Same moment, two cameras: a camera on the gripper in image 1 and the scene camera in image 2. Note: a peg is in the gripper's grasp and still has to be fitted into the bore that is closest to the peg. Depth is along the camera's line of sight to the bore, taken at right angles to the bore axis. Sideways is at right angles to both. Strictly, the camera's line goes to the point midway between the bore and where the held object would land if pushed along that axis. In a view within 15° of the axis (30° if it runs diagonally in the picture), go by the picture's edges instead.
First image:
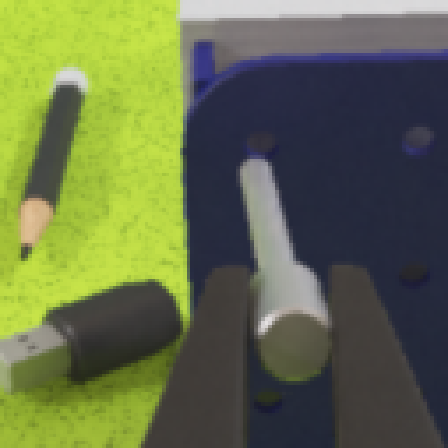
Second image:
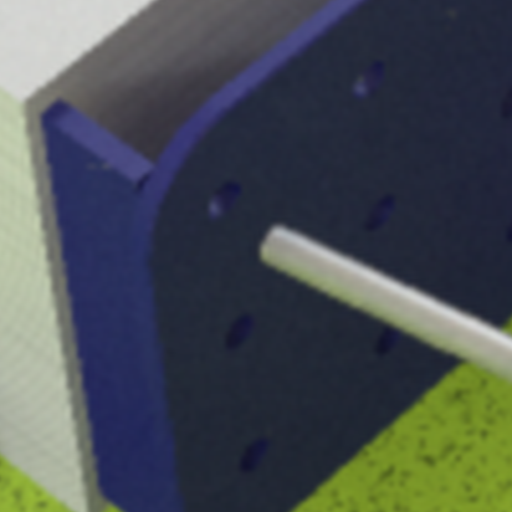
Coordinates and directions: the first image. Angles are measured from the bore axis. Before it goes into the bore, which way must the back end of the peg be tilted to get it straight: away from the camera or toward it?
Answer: The back end must be tilted 11° away from the camera.
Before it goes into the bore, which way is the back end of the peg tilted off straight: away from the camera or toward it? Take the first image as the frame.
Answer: The back end is tilted 11° toward the camera.
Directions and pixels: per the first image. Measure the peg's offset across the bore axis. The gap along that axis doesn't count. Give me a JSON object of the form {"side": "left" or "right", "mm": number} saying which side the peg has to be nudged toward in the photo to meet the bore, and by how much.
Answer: {"side": "right", "mm": 1}
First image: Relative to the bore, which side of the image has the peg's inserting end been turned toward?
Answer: Left
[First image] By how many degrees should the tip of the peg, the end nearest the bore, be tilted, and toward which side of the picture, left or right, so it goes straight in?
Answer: 3° to the right
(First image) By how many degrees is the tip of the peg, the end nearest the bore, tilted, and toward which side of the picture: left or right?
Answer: 3° to the left
